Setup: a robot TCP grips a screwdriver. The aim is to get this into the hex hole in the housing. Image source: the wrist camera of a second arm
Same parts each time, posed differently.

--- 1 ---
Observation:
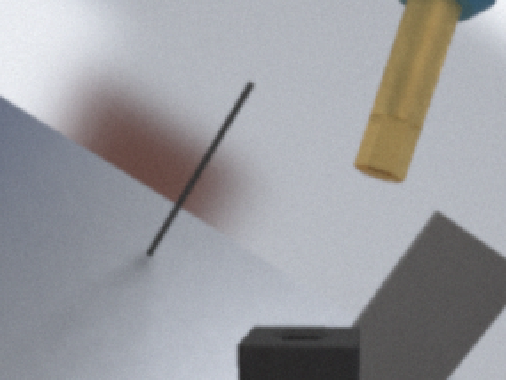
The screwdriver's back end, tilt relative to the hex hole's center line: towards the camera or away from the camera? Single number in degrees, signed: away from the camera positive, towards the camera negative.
5
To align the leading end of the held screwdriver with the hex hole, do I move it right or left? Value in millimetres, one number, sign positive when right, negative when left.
-14
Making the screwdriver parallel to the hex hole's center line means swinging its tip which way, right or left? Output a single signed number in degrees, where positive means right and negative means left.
18
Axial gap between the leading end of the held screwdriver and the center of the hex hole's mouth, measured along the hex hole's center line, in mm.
30 mm

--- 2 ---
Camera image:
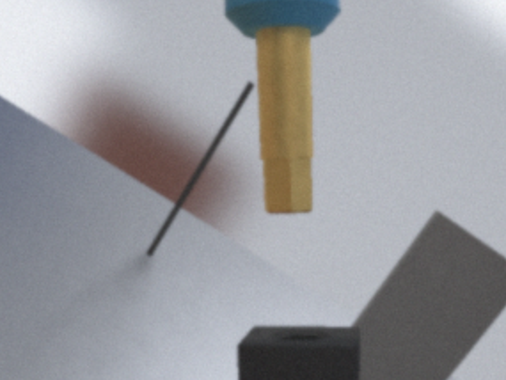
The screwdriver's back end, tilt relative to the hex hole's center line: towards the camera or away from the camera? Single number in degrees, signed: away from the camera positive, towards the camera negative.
-2
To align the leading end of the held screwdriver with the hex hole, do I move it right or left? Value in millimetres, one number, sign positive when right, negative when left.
3
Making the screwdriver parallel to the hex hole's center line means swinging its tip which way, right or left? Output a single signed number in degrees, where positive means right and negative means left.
-1
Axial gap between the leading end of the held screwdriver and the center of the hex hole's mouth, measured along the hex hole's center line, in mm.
24 mm

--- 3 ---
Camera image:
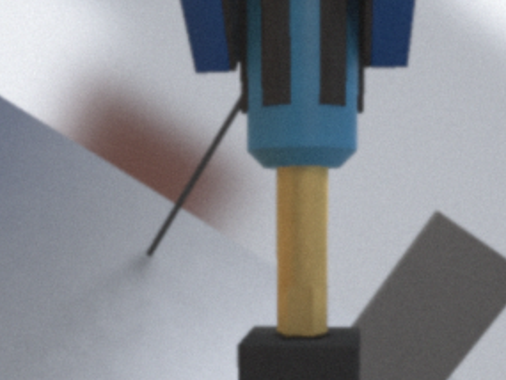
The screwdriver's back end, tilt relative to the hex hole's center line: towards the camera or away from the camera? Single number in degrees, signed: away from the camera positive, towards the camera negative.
0
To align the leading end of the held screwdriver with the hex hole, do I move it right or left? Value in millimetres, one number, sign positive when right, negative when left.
0
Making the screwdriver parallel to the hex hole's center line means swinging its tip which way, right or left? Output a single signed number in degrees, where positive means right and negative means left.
0
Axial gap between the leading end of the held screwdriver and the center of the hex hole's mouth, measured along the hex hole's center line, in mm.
0 mm

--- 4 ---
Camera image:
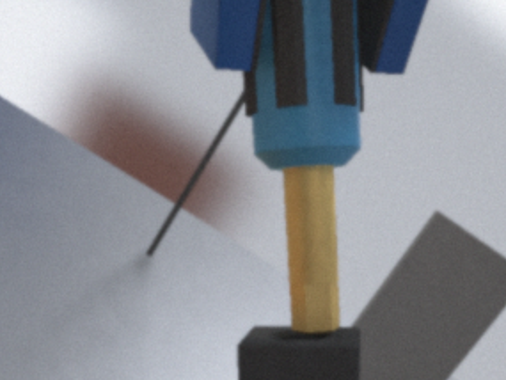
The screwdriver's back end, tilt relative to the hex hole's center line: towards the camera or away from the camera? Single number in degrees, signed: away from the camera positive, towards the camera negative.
0
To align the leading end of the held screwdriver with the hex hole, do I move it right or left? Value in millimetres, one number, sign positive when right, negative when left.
-3
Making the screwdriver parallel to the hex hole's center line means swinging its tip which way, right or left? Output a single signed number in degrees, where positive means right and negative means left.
-3
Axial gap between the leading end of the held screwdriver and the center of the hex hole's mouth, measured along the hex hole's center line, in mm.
0 mm

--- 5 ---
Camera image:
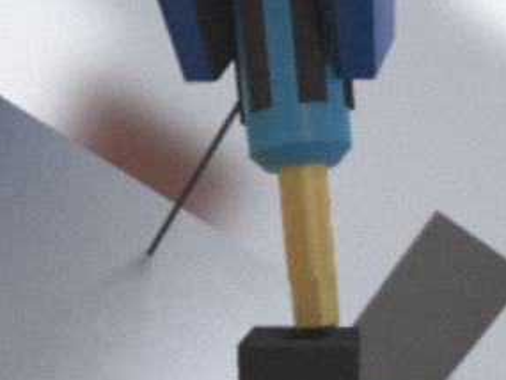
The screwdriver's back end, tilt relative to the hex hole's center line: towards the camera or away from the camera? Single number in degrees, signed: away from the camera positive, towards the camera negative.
5
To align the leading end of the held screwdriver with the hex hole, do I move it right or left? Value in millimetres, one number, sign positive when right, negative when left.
-3
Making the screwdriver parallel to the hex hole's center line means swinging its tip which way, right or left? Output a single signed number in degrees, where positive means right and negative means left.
-6
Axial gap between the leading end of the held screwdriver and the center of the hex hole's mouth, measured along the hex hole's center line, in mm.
1 mm

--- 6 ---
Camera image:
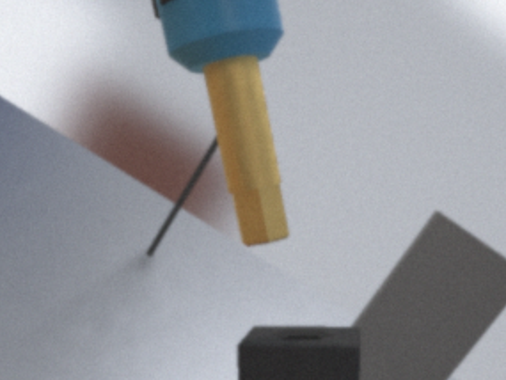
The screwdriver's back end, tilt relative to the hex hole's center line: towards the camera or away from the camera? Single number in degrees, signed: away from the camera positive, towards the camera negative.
-3
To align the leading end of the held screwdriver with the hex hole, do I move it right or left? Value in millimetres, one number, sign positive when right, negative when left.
7
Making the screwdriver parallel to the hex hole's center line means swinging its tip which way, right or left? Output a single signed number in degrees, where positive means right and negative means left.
-11
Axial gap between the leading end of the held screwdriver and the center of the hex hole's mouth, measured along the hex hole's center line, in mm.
19 mm

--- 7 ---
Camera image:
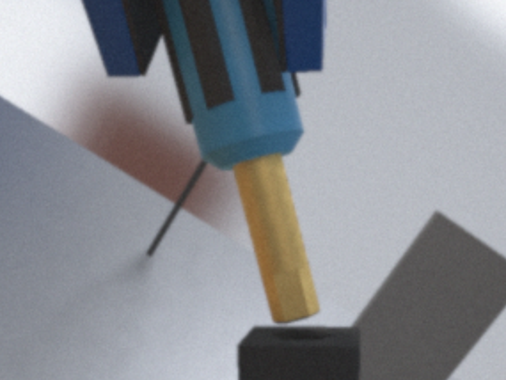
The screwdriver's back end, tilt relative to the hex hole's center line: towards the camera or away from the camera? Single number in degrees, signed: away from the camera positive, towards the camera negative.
2
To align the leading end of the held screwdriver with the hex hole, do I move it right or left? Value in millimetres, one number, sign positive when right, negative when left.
1
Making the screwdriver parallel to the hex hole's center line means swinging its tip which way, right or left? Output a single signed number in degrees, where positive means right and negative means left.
-14
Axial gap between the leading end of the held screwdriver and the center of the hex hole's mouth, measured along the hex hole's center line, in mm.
3 mm

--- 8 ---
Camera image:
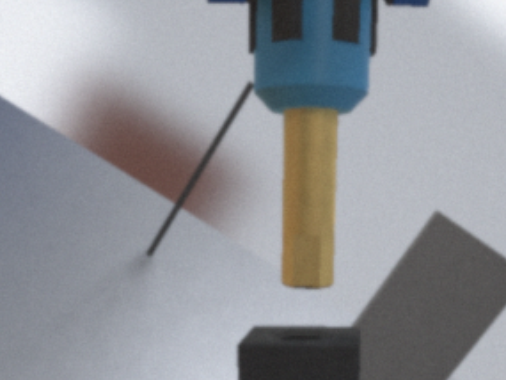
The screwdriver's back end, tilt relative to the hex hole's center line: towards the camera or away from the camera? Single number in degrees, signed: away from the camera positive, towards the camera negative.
0
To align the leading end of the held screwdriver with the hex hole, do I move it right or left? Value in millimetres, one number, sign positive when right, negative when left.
-1
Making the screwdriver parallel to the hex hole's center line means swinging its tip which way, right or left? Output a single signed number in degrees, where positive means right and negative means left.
1
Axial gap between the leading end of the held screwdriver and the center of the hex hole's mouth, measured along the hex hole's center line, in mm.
10 mm
